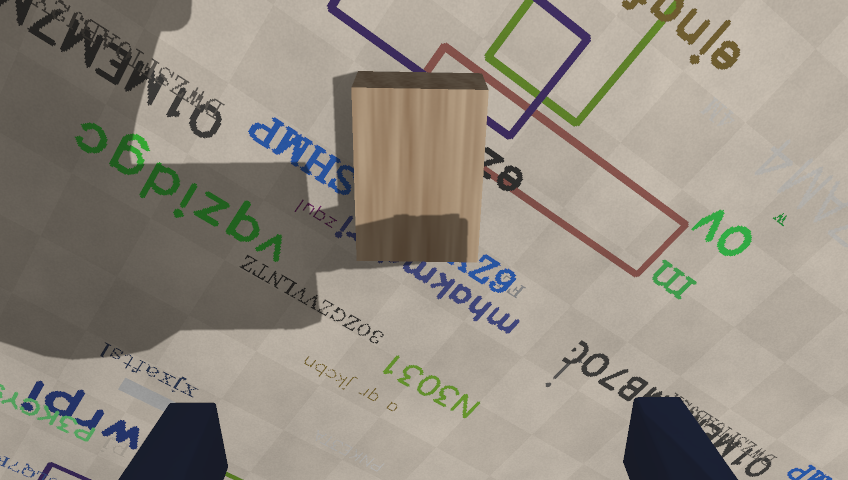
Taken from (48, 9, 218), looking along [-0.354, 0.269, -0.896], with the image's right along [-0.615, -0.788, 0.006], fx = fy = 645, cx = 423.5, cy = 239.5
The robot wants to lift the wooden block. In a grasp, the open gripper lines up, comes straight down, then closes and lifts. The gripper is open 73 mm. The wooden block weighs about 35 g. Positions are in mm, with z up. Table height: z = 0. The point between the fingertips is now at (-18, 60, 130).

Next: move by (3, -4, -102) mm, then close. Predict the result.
The fingers miss it, and close on air.

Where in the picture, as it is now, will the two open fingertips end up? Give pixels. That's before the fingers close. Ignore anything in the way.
(311, 195) and (541, 192)
